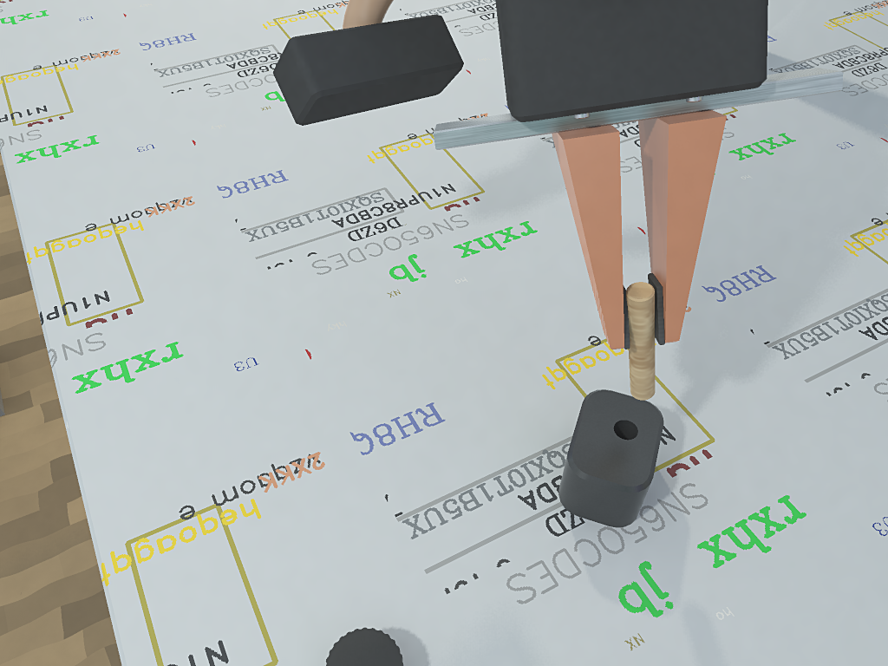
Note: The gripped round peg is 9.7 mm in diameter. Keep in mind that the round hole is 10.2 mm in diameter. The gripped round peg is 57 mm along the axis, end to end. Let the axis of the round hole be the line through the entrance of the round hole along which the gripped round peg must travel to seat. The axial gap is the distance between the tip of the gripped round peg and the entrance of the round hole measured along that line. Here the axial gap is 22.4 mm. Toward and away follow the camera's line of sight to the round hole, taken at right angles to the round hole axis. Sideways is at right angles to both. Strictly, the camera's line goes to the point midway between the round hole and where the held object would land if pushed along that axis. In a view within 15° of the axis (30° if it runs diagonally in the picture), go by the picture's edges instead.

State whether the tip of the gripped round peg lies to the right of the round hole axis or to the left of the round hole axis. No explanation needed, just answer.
right

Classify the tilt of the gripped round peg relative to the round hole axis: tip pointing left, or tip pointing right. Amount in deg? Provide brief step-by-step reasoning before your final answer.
Tip at [642, 391]
50 mm back along its center line: [640, 305]
If it were straight, that would be at [672, 303]
The difference has a component of 29.5 px left
At about 2.93 px/mm, that's 29.5 / 2.93 = 10.1 mm
Its rear end leans asin(10.1 / 50) = 12° that way, so its tip points right
Answer: 12° right

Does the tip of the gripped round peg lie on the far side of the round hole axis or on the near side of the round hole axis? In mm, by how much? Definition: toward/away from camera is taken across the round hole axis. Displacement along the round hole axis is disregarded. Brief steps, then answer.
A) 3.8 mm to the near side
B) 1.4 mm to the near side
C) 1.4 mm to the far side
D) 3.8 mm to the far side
Tip at [642, 391], round hole at [625, 429]
Gap along the axis ≈ 22.4 mm
Pushed straight in, it lands at [631, 424]
Its miss has a component of 7.2 px to the far side
Scale that way ≈ 1.88 px/mm
Offset = 7.2 / 1.88 = 3.8 mm
Answer: D

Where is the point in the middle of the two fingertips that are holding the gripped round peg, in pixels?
[640, 339]

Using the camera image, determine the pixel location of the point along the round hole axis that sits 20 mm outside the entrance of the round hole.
[635, 400]

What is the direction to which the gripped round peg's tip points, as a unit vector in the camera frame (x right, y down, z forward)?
[0.20, 0.67, 0.72]

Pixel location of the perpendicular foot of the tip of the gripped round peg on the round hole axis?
[636, 397]
